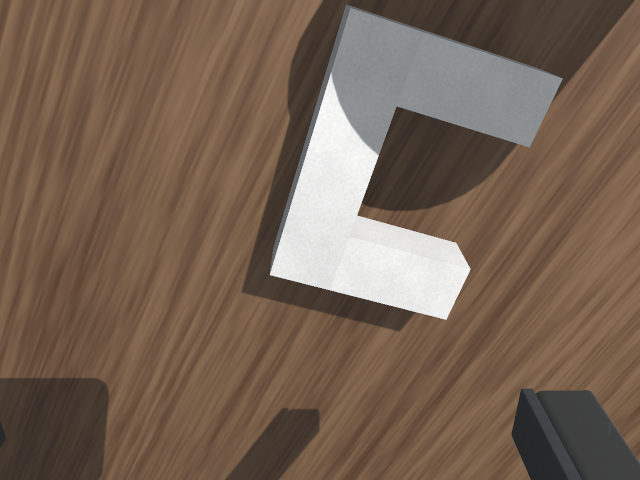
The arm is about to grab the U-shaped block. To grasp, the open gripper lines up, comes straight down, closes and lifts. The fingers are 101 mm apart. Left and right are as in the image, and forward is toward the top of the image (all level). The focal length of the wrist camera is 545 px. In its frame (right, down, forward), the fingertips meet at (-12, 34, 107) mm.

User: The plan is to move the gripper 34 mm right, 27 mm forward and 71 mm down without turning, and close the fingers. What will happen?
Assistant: It's held firmly, and lifts cleanly.

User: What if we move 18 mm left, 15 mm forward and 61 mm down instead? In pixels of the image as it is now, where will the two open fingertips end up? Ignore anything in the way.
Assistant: (32, 219) and (389, 219)
